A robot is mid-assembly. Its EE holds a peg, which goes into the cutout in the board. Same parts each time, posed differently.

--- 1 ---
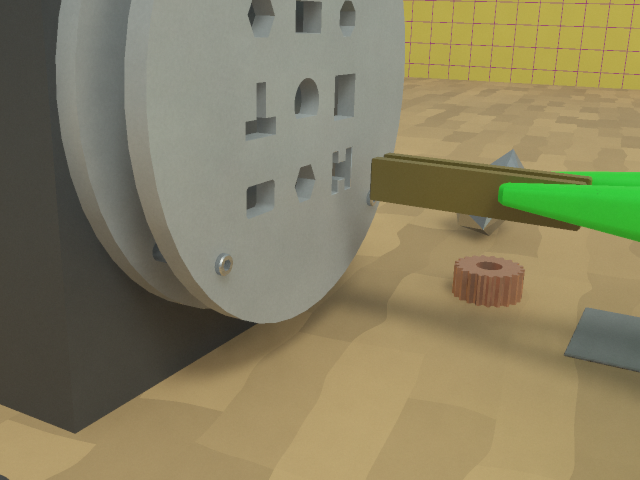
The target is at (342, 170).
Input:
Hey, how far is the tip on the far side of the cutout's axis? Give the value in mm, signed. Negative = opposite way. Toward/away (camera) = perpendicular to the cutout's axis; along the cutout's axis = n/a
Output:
0.0
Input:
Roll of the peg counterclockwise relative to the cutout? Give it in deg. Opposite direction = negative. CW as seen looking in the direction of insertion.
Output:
0
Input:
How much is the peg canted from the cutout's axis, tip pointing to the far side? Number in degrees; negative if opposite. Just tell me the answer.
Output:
0
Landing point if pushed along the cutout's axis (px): (342, 170)

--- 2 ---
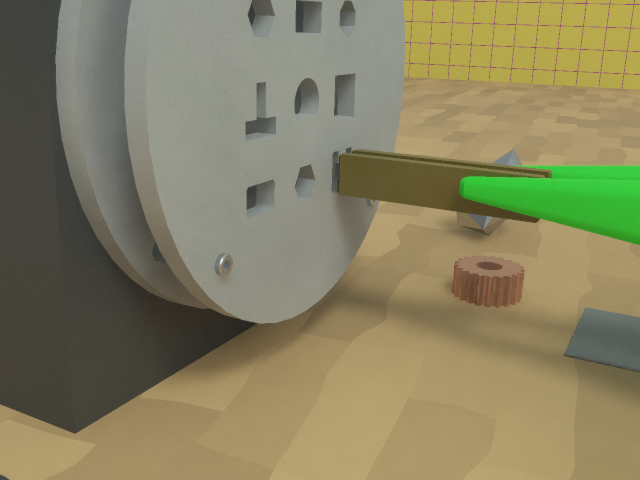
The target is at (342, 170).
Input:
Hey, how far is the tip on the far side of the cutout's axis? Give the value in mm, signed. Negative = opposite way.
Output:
0.1
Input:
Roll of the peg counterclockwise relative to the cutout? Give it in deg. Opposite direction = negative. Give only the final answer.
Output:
0
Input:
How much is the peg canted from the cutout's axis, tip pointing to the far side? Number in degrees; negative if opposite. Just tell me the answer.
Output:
0
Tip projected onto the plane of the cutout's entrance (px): (342, 170)

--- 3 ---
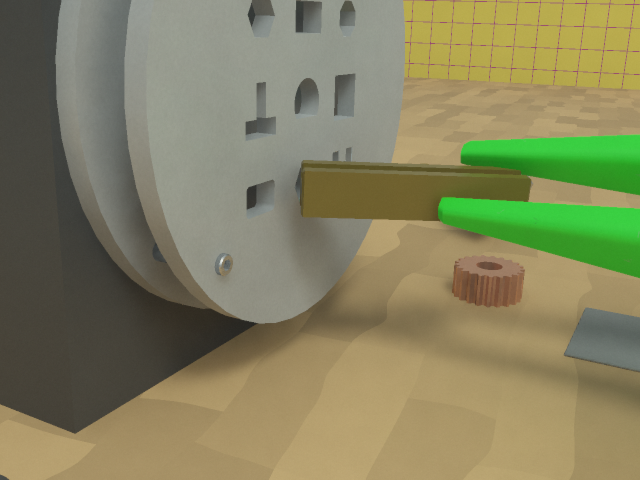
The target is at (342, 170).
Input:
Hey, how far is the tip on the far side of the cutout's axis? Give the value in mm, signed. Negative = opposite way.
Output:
-30.2
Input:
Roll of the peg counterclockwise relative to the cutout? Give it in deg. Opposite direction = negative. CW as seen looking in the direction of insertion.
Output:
2
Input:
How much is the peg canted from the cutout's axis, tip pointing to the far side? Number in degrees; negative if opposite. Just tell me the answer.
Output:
-32
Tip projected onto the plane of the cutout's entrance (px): (284, 185)

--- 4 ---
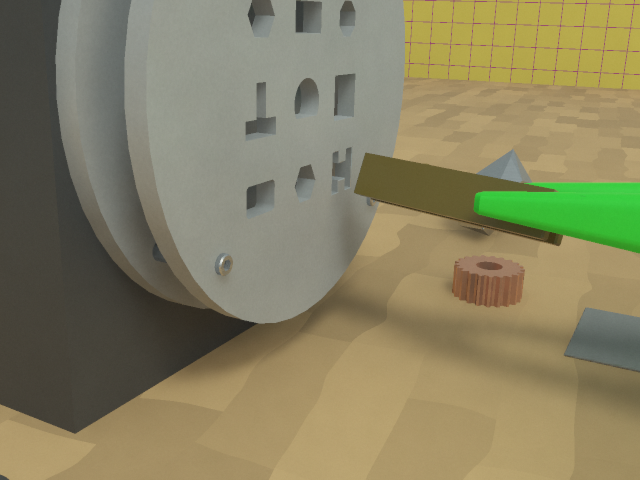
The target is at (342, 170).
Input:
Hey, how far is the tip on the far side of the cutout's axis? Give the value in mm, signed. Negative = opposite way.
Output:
-1.3
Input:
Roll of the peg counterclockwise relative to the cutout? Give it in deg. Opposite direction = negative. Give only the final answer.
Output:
-21
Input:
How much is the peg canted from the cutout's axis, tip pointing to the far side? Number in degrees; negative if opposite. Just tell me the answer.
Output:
13
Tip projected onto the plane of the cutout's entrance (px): (339, 173)

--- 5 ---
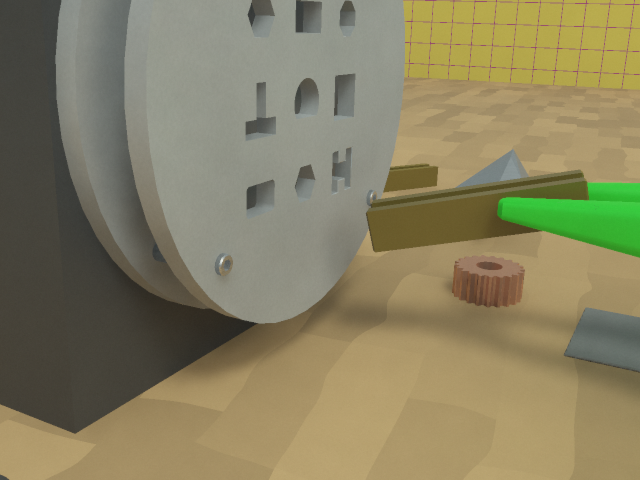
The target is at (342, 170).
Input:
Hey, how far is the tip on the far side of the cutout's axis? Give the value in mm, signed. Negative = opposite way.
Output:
-4.4
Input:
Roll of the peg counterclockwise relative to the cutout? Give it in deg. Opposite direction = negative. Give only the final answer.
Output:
5
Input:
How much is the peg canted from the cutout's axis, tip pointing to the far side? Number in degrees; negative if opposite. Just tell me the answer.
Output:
-12
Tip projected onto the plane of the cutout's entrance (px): (327, 218)

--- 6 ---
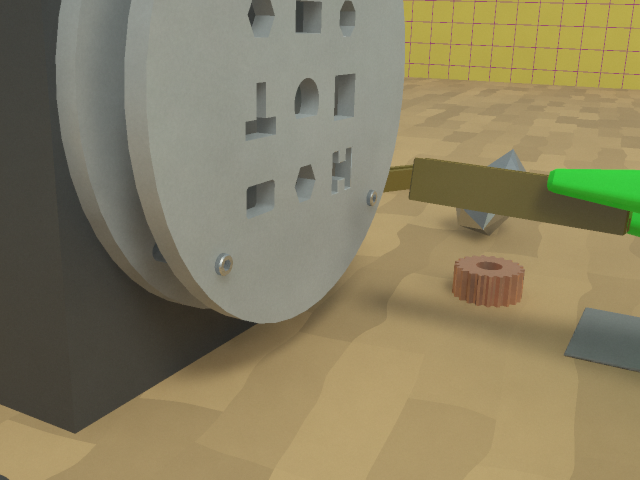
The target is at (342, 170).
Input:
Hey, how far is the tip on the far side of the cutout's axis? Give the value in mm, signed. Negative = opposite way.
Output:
4.2
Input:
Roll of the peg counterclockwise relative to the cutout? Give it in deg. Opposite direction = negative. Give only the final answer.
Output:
-9
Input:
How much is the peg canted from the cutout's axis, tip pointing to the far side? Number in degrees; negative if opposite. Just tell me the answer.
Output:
-1
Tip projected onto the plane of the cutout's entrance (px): (348, 169)

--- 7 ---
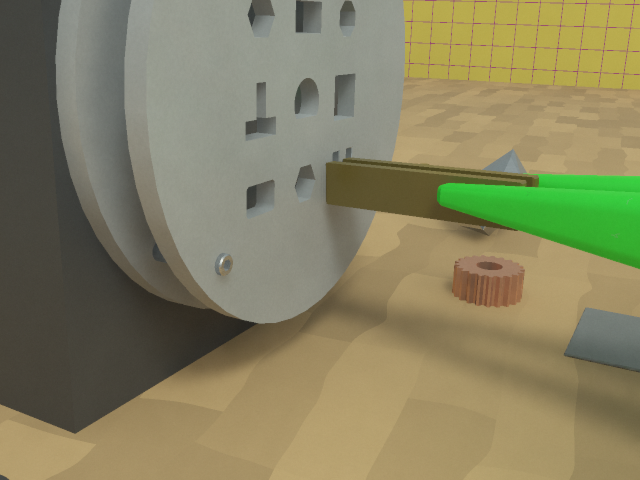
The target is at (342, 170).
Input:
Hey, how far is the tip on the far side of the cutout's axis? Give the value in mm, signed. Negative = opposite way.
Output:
-4.6
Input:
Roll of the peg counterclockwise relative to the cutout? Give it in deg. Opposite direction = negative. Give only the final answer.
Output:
0
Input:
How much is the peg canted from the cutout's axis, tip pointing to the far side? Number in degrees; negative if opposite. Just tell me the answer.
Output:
8
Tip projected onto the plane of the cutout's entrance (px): (333, 179)
